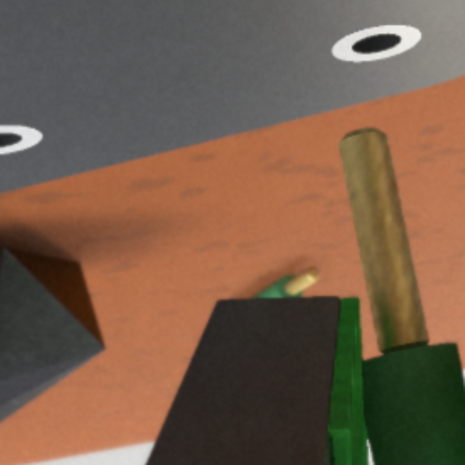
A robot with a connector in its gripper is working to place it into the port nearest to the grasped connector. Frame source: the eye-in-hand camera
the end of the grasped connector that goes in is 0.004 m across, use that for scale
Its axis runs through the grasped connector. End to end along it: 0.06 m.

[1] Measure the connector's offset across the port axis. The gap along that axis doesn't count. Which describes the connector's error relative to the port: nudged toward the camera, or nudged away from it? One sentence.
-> It's nudged toward the camera.

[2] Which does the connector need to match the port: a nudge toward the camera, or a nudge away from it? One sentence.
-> It needs a nudge away from the camera.

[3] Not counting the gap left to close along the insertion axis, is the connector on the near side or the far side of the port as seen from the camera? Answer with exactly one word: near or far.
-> near

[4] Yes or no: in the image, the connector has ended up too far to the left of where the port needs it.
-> Yes
